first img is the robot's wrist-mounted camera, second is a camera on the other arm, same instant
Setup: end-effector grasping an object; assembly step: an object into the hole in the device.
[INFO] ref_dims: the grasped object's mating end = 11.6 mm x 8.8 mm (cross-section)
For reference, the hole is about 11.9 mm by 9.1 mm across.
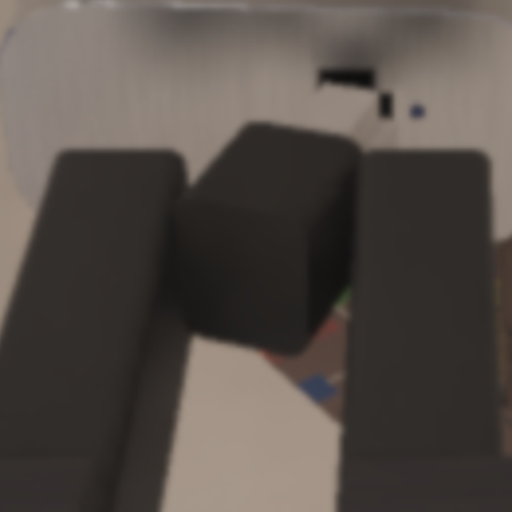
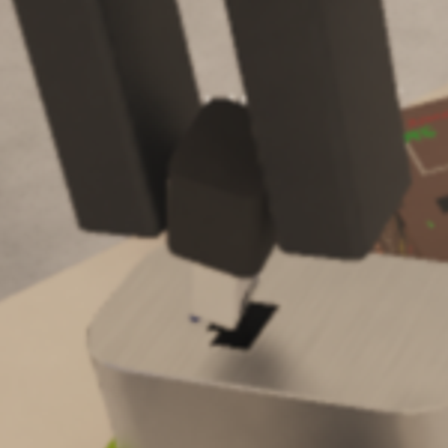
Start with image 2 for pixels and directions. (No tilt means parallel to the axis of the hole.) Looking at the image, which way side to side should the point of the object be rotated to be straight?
Right
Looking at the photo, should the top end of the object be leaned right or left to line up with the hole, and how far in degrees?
Left, 11°
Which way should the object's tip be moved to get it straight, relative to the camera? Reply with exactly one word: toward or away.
toward
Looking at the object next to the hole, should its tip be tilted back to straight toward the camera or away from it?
Its tip should be tilted back toward the camera.
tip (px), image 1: (352, 131)
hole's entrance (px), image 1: (346, 108)
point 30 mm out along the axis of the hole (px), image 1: (332, 276)
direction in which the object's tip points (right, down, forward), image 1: [0.30, -0.43, 0.85]
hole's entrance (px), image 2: (245, 325)
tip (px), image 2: (227, 296)
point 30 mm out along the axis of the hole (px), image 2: (205, 160)
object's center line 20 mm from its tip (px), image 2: (232, 206)
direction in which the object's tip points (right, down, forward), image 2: [-0.17, 0.58, 0.80]
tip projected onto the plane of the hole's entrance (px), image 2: (235, 329)
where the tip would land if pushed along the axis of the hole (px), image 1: (354, 99)
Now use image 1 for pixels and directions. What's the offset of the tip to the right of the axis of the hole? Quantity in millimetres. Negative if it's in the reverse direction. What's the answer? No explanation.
+0.9
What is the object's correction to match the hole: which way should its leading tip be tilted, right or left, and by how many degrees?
Left, 18 degrees
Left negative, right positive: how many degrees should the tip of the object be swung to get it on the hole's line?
-18°
